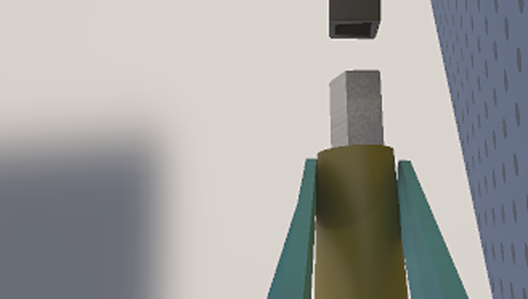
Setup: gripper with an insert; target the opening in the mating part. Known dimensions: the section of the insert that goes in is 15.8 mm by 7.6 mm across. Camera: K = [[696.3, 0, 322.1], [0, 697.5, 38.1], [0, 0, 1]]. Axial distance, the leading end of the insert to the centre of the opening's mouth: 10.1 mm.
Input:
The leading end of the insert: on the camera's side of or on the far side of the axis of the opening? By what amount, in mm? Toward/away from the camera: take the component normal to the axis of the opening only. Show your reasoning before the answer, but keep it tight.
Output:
Tip at [351, 77], opening at [353, 30]
Gap along the axis ≈ 10.1 mm
Pushed straight in, it lands at [352, 35]
Its miss has a component of 5.1 px away from the camera
Scale that way ≈ 0.89 px/mm
Offset = 5.1 / 0.89 = 5.7 mm
=> 5.7 mm to the far side

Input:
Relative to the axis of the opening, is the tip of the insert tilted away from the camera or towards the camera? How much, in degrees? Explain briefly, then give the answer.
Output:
If it were straight, the insert would be seen about 81° from end-on
It's seen about 75° from end-on
Its back end leans 81 - 75 = 6° towards the camera, so its tip points away from the camera
=> 6° away

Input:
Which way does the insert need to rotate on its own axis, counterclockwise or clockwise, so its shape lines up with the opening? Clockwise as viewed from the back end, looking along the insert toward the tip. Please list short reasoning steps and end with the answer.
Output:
Across its tip, its midline runs from [337, 76] to [365, 78]
Matched to the opening, that would run from [336, 77] to [367, 76]
So it's rolled about 21° clockwise
=> counterclockwise

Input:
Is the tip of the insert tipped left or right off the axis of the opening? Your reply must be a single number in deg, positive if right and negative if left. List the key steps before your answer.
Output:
Tip at [351, 77]
30 mm back along its center line: [356, 206]
If it were straight, that would be at [351, 206]
The difference has a component of 5.8 px right
At about 4.41 px/mm, that's 5.8 / 4.41 = 1.3 mm
Its back end leans asin(1.3 / 30) = 2° that way, so its tip points left
=> -2

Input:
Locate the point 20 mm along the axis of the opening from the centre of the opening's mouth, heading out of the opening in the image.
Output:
[353, 116]

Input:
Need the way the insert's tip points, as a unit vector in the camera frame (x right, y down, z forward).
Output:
[-0.02, -0.95, 0.31]

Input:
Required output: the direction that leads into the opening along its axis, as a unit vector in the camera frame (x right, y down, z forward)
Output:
[0.01, -0.98, 0.20]

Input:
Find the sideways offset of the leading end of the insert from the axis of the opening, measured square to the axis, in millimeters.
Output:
5.8
